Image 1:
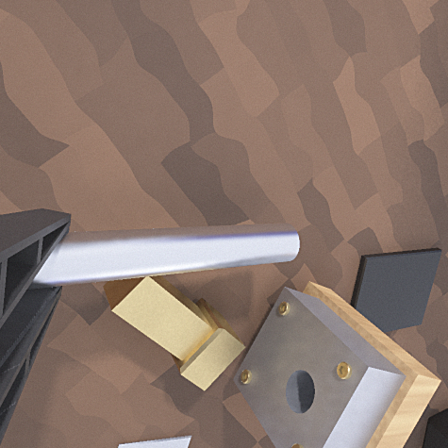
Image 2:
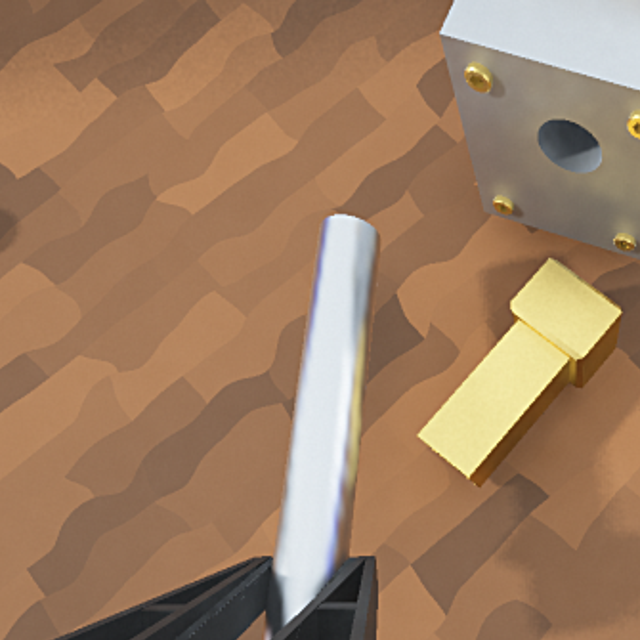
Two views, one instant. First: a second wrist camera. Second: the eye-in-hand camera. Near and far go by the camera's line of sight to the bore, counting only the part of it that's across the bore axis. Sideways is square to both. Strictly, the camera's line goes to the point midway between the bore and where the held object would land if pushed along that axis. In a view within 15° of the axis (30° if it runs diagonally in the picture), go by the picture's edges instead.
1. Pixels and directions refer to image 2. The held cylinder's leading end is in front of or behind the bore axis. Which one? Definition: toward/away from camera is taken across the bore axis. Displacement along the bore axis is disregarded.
Behind
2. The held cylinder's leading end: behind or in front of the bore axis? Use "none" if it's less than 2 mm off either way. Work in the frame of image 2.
Behind
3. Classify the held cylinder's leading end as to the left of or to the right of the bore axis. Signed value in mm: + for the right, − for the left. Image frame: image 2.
-28.4
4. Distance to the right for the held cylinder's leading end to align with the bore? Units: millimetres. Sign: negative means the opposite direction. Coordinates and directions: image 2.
+28.4
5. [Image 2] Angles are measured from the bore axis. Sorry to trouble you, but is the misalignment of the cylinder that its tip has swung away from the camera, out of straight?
Yes
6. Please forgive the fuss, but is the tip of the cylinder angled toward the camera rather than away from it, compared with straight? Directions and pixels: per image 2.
No
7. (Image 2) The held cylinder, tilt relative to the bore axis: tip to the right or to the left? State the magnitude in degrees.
15 deg left
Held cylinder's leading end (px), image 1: (286, 242)
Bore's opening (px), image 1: (299, 391)
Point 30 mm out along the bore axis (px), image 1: (221, 377)
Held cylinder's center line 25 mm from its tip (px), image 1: (213, 247)
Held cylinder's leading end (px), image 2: (350, 235)
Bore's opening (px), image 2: (569, 147)
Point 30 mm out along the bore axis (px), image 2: (509, 300)
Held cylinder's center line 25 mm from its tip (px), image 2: (336, 351)
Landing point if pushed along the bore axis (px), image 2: (392, 143)
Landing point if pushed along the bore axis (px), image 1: (333, 262)
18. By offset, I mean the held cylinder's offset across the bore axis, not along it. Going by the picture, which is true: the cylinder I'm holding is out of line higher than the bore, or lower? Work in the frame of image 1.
higher
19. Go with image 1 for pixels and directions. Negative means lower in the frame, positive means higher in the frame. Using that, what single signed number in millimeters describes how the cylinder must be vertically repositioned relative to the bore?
-39.6 mm
